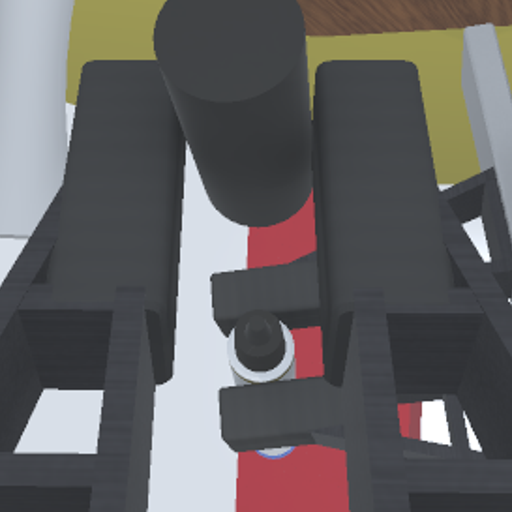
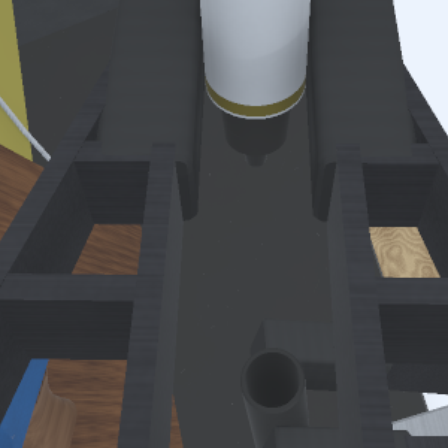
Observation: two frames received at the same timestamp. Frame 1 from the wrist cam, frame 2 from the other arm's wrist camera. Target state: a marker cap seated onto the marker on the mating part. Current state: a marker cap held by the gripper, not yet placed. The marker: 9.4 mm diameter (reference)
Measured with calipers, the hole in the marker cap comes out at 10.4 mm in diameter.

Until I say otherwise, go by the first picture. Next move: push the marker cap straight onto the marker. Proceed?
Not yet. Tilt the marker cap's rear end 2° right and 4° to the far side, pivoting on its leading end. Move the marker cap 0.28 cm left and 0.29 cm to the far side. Then guide it straight on.
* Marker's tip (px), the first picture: (256, 322)
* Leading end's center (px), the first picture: (259, 175)
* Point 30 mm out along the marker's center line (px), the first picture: (247, 259)
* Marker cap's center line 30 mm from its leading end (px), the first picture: (230, 44)
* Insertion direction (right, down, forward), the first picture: [0.09, 0.47, 0.88]
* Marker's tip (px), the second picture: (256, 158)
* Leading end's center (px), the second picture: (272, 379)
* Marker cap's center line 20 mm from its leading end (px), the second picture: (278, 417)
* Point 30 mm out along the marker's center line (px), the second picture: (256, 274)
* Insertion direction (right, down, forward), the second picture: [-0.02, -0.74, -0.68]
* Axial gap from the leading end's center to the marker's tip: 6.25 cm
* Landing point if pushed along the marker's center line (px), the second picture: (277, 175)
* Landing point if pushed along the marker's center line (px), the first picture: (275, 337)
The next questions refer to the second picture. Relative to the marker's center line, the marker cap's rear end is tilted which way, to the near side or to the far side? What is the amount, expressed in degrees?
Far side, 2°
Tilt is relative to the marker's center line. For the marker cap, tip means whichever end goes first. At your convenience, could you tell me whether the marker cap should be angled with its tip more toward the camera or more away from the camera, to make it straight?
Away
